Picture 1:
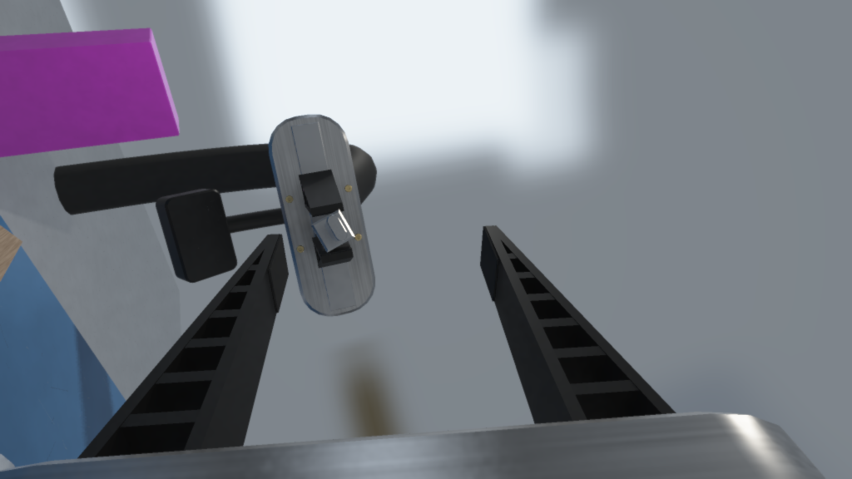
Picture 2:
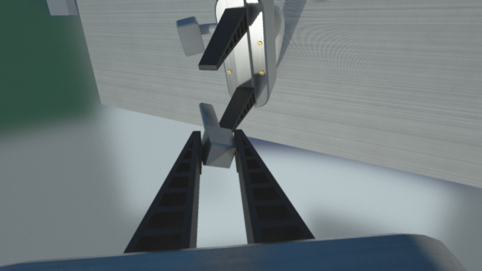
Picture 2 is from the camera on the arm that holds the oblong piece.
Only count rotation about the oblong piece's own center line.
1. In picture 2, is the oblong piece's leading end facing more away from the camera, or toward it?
away
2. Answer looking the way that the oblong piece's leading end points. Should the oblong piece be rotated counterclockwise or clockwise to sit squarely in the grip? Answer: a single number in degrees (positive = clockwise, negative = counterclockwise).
-17.8
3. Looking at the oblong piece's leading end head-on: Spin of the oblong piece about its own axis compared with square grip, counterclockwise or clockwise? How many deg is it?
counterclockwise, 17.8 degrees
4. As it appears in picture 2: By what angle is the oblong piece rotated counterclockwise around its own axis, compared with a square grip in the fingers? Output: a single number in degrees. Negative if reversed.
-17.8
